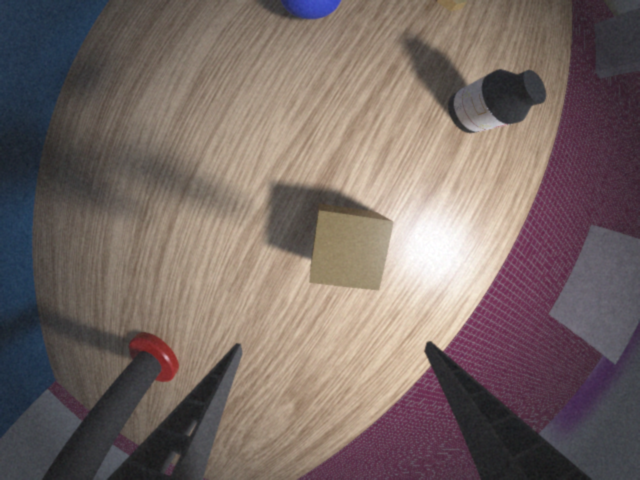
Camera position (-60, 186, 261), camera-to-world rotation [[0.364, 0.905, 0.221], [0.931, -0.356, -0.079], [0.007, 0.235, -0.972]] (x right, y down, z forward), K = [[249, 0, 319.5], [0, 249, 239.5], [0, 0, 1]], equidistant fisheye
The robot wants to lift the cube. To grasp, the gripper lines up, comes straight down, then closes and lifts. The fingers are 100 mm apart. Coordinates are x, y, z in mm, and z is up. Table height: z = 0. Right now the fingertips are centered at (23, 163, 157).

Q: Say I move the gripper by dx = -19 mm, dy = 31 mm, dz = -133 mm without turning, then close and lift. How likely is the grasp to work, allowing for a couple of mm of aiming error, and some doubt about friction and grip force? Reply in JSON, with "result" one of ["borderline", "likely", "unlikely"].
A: {"result": "likely"}
